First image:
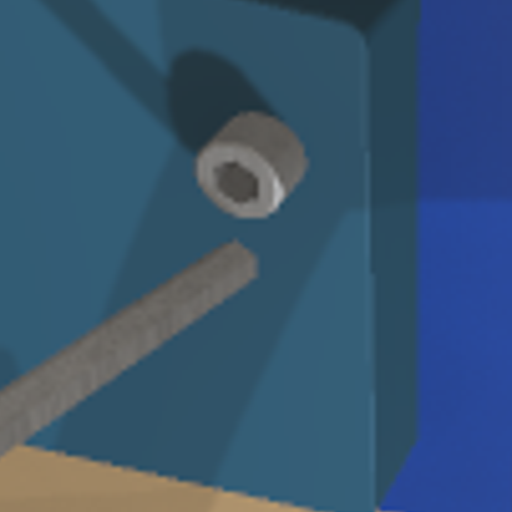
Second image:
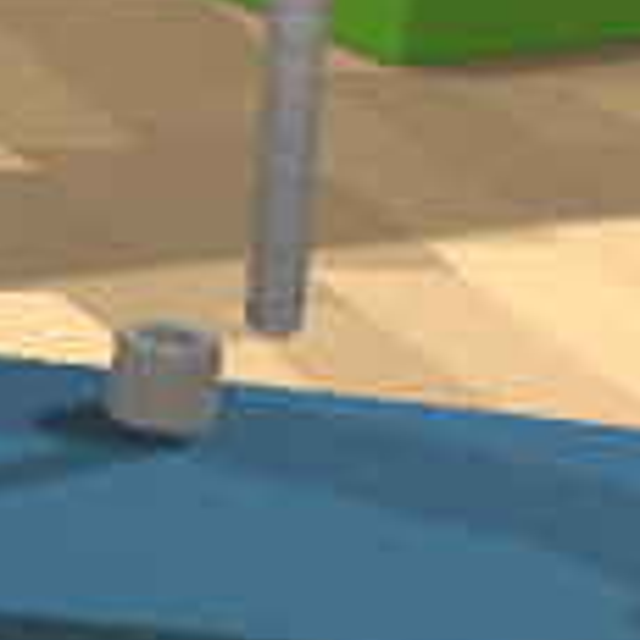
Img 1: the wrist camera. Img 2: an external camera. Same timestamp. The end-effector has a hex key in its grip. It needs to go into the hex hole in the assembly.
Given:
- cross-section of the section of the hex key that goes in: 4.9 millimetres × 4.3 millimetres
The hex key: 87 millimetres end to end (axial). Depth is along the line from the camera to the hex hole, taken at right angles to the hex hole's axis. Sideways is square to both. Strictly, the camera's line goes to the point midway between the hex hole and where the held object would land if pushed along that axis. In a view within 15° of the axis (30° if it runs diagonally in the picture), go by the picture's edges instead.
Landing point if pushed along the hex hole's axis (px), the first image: [247, 251]
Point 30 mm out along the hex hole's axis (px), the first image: [90, 344]
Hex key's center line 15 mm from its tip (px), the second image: [285, 168]
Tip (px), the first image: [240, 259]
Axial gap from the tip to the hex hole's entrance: 1.7 mm
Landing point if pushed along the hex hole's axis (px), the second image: [271, 346]
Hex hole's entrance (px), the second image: [170, 336]
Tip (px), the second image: [273, 327]

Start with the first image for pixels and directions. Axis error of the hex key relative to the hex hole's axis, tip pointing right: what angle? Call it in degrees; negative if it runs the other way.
+11

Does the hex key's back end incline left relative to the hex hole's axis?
Yes

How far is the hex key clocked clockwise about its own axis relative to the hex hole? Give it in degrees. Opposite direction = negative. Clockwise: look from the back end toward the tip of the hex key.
-4

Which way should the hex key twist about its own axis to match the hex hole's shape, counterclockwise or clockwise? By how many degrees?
4° clockwise

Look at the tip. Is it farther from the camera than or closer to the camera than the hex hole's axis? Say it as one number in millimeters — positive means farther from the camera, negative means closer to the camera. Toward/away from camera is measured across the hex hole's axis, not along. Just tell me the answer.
+6.7

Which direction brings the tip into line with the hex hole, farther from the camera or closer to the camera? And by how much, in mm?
6.7 mm closer
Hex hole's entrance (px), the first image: [236, 182]

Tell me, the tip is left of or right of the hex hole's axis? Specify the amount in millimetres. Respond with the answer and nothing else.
5.2 mm right

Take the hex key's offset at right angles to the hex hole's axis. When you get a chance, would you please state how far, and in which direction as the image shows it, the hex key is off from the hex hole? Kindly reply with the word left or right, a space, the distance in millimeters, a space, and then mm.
right 5.2 mm
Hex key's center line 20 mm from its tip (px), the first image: [113, 346]

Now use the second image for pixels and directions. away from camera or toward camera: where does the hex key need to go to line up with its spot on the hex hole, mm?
toward camera, 1.0 mm

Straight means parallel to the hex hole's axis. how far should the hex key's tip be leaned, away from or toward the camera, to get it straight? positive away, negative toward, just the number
-11°
